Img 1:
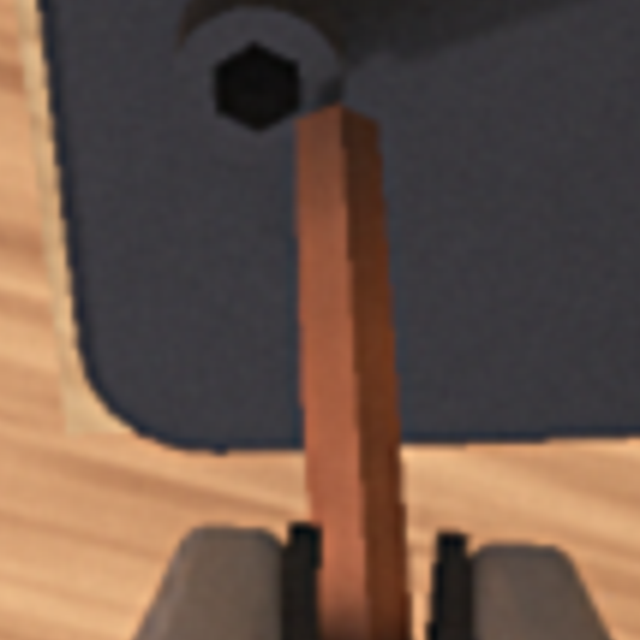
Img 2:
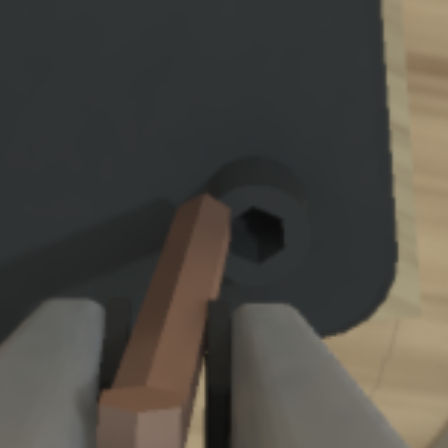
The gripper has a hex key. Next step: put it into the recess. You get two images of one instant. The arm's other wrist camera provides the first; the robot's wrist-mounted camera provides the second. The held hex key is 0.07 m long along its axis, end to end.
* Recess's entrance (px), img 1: (256, 88)
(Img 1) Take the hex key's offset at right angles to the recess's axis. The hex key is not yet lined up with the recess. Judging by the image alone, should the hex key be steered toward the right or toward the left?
Toward the left
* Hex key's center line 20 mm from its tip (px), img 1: (348, 365)
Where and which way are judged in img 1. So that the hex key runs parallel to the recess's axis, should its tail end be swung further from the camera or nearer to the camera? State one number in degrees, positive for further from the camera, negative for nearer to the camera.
-13
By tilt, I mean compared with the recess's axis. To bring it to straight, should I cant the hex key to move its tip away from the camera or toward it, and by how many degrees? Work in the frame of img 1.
Tip away from the camera, 13°
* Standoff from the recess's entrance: 1.6 mm
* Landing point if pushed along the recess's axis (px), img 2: (204, 214)
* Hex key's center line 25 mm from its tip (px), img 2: (186, 283)
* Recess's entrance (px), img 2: (255, 235)
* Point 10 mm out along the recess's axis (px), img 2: (258, 283)
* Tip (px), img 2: (204, 222)
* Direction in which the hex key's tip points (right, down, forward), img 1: [-0.02, -0.71, 0.70]
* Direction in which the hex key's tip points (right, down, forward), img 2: [0.04, -0.12, 0.99]
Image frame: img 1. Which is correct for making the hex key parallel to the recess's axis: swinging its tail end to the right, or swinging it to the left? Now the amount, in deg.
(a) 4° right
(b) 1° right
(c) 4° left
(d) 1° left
c
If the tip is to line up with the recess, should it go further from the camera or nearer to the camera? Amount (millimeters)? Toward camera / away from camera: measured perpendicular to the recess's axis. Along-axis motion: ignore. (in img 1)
Nearer, 2.0 mm
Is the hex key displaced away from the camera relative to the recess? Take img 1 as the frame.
Yes
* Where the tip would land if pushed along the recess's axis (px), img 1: (336, 124)
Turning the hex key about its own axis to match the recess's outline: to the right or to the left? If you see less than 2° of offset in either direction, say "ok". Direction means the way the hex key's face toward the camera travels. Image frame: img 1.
Left
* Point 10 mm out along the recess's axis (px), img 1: (250, 161)
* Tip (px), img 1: (336, 136)
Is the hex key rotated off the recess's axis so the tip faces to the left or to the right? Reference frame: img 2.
Right
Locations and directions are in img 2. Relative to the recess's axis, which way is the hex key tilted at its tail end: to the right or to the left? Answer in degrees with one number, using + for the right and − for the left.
-3
